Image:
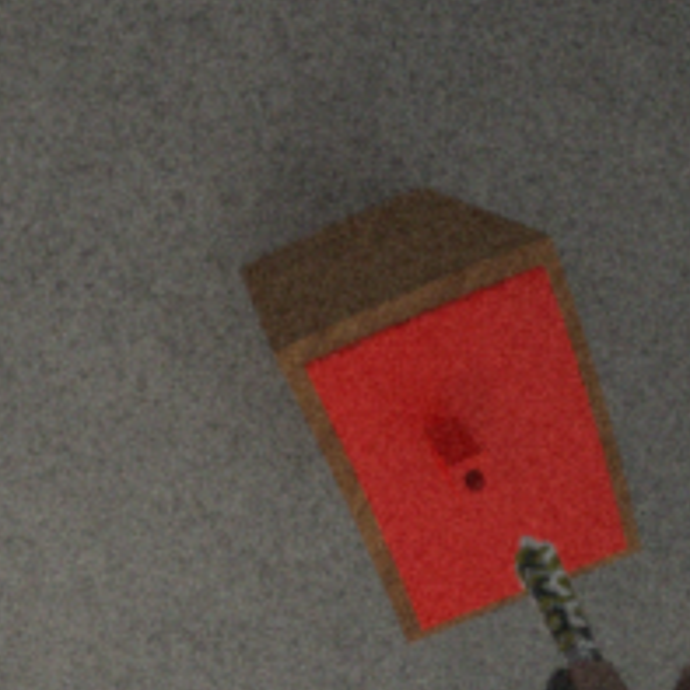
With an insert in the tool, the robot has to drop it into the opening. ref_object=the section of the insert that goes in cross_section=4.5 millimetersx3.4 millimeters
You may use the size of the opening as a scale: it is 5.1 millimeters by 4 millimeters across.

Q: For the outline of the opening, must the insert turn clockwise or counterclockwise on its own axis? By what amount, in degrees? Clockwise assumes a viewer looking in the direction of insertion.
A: Unclear from this view: probably between 15° clockwise and 23° counterclockwise. I'd look again from closer, or from another side.
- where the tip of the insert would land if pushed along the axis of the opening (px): (476, 471)
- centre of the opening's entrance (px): (474, 480)
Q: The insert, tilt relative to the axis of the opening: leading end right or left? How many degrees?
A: left, 4°
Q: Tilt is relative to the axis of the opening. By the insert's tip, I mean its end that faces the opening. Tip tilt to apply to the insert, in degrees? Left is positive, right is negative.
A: -4°
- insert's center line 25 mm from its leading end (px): (576, 646)
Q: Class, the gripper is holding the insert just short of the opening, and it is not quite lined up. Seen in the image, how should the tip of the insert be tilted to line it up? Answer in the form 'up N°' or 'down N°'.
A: down 10°
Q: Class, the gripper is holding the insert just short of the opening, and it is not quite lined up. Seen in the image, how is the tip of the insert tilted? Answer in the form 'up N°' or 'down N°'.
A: up 10°
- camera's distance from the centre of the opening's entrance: 18.1 cm
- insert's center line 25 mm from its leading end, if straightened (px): (577, 622)
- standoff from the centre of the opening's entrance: 29.1 mm
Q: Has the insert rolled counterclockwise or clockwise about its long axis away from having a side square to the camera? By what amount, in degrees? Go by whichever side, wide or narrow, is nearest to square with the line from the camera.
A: Unclear from this view: probably between 33° clockwise and 6° counterclockwise. I'd look again from closer, or from another side.
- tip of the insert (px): (524, 540)
